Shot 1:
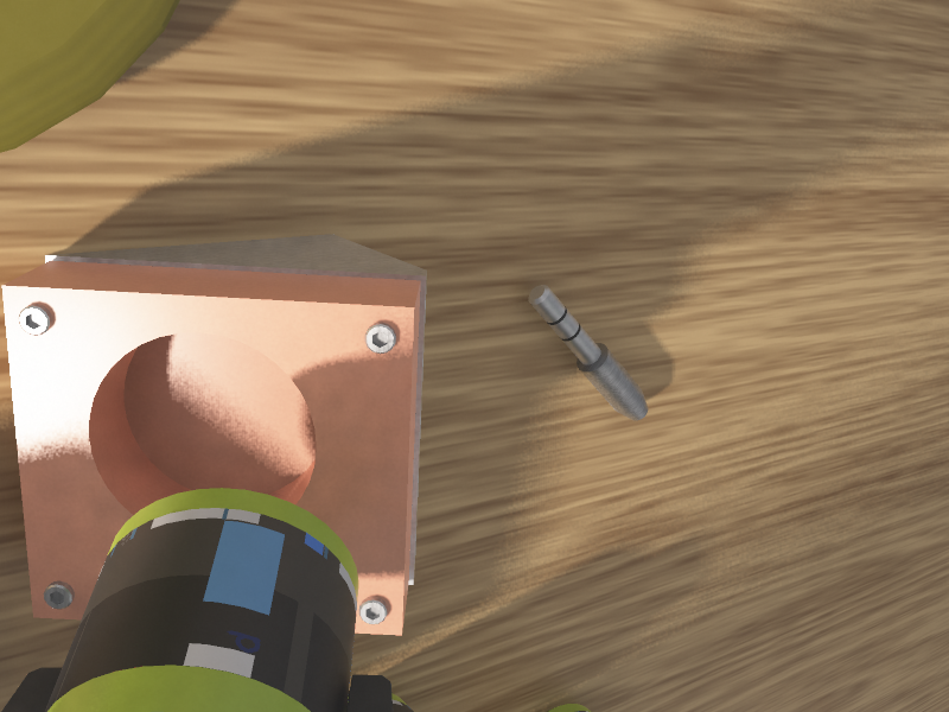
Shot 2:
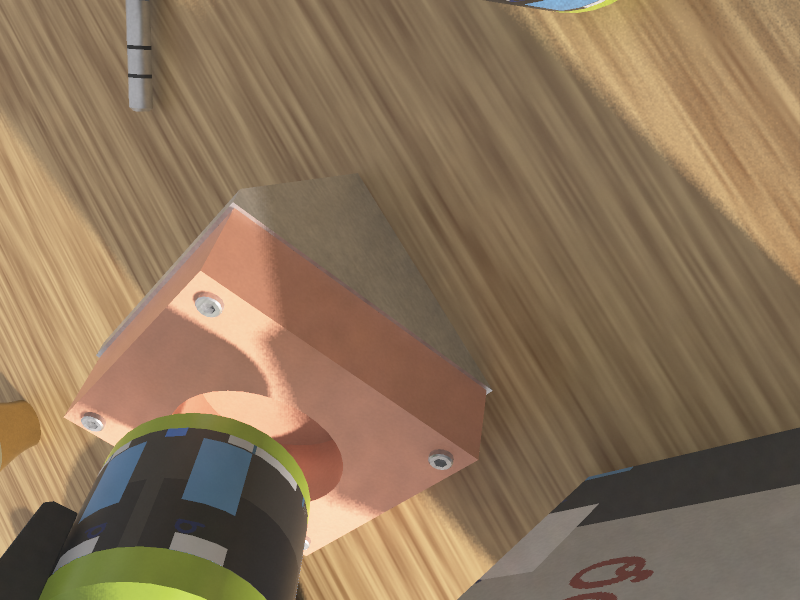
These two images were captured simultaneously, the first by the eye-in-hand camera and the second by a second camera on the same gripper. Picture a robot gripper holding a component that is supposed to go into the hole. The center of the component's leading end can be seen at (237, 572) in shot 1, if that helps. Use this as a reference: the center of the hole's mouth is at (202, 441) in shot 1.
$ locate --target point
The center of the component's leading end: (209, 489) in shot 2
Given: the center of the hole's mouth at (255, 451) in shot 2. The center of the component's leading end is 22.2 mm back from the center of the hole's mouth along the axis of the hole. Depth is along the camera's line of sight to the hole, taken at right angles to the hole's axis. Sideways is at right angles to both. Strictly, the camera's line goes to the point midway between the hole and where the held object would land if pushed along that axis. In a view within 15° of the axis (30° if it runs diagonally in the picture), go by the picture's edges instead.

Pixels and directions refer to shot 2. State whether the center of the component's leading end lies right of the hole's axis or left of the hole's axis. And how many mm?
Left, 6 mm
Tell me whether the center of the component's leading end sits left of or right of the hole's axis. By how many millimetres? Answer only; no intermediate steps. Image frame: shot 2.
Left, 6 mm
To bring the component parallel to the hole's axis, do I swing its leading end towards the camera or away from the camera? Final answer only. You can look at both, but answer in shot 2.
Towards
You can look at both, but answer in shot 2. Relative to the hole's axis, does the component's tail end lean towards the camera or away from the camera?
Towards
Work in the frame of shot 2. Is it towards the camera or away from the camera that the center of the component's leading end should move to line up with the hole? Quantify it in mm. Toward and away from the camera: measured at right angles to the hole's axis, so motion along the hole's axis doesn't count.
Away, 16 mm
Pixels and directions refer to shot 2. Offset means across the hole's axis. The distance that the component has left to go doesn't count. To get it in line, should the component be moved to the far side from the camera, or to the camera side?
To the far side from the camera, 16 mm.
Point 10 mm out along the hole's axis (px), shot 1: (186, 464)
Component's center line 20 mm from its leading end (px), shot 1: (211, 676)
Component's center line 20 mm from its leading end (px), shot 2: (182, 570)
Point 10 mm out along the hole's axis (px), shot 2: (241, 488)
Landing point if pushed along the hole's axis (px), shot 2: (244, 402)
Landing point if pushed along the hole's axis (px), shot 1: (265, 509)
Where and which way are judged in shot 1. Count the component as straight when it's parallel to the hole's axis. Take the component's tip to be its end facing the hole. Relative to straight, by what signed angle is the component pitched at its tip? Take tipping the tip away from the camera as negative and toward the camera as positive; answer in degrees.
+12.9°
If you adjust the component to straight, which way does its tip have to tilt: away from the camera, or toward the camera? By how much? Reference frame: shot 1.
Away from the camera, 12.9 degrees
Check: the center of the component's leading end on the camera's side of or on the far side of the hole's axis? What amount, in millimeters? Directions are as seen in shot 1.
Far side, 6 mm
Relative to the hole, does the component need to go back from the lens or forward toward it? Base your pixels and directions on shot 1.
Forward toward the lens, 6 mm.
